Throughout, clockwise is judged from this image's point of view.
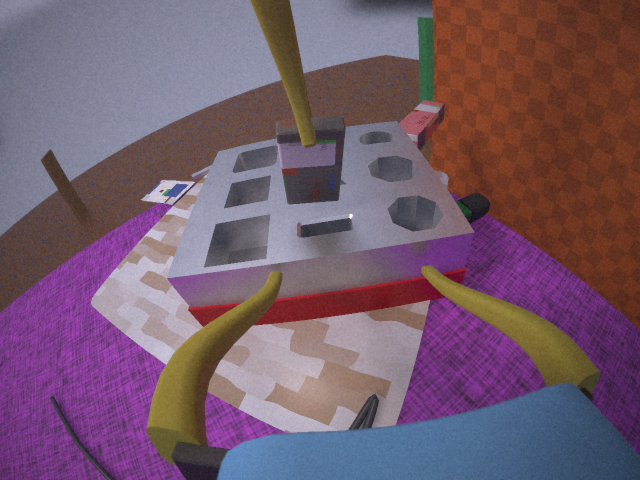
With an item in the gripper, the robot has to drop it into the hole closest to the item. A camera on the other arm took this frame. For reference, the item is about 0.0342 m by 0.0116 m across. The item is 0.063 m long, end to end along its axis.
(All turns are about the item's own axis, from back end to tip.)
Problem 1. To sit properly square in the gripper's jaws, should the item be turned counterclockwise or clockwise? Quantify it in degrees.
3 degrees clockwise
